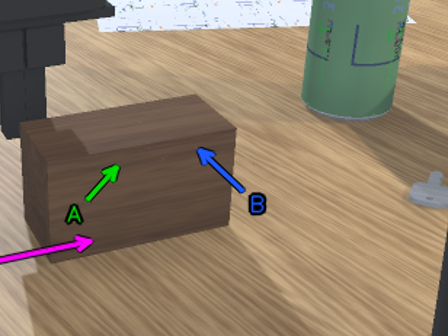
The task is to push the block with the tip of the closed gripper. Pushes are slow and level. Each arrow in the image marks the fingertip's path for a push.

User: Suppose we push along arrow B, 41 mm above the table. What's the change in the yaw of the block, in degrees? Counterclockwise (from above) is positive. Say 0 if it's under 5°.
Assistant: 22
